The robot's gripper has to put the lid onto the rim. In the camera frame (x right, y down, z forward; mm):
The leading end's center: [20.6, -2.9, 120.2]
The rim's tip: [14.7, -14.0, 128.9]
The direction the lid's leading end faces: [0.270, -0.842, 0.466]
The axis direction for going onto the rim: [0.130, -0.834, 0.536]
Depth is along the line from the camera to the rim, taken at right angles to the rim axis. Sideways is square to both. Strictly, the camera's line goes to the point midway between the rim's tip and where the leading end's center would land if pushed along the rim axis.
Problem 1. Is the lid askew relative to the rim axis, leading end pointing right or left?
Right

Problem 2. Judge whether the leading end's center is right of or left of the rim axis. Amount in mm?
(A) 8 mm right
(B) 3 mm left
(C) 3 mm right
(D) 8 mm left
A

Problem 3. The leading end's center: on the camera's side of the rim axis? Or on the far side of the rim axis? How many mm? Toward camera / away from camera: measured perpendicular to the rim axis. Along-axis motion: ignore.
1 mm to the camera's side

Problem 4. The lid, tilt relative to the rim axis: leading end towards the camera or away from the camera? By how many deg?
3.0° towards
